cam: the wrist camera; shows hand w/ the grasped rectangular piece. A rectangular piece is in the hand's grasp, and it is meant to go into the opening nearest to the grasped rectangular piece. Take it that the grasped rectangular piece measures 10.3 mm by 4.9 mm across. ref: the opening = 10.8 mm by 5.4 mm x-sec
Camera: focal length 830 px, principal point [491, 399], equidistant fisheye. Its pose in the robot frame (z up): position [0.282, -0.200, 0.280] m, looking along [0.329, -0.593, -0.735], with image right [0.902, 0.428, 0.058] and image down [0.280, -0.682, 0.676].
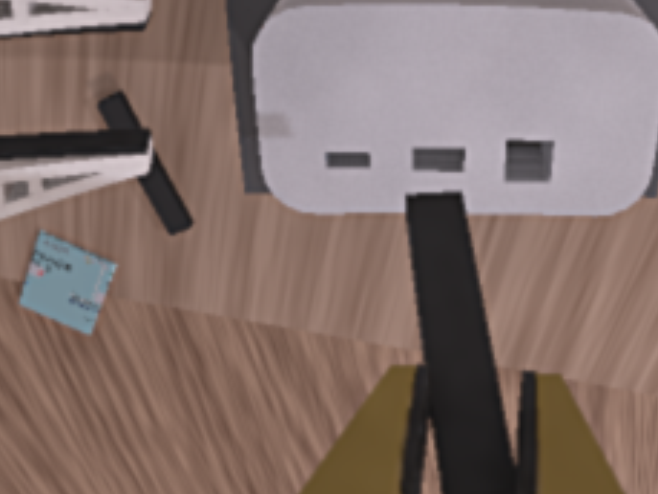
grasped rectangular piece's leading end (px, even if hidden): [433, 199]
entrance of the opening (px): [438, 159]
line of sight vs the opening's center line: 26 degrees
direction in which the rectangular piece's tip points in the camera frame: [-0.15, -0.82, 0.56]
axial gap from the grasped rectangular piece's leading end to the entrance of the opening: 21 mm
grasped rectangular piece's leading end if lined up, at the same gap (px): [438, 210]
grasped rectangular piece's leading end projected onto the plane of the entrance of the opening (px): [433, 149]

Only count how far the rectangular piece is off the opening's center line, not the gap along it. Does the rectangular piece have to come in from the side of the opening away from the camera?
No

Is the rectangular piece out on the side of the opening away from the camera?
No

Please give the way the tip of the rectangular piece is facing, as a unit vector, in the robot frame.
[-0.18, 0.16, -0.97]

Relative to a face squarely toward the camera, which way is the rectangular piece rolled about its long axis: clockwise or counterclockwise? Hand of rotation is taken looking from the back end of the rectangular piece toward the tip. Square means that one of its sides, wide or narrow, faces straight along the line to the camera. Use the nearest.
clockwise

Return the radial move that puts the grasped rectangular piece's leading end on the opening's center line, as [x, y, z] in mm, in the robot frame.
[1.9, -1.7, 0.0]

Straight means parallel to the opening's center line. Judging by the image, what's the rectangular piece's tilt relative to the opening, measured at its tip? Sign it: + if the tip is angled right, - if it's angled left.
-6°

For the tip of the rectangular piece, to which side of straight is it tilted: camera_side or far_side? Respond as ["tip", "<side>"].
["tip", "camera_side"]

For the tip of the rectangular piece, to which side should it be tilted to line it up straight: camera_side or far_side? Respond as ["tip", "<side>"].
["tip", "far_side"]
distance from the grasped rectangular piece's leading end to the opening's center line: 3 mm
